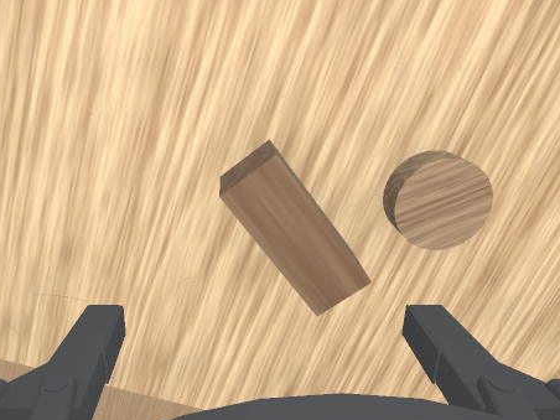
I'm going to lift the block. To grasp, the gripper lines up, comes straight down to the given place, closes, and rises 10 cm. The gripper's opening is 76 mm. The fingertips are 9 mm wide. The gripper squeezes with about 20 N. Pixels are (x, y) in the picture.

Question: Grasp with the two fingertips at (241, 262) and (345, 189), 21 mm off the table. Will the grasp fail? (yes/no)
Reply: no
